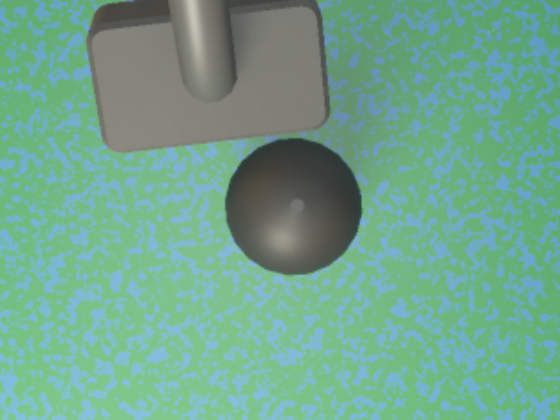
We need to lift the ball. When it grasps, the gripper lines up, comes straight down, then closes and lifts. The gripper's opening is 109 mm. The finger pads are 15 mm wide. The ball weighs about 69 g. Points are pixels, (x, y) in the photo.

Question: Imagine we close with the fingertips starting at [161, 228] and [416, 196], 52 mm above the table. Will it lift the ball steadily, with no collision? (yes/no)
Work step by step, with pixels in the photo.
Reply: Way in: clear.
The fingers overlap it by 8 mm from their tips.
They meet a corner or a slope.
That's too steep for friction to hold.
Answer: no
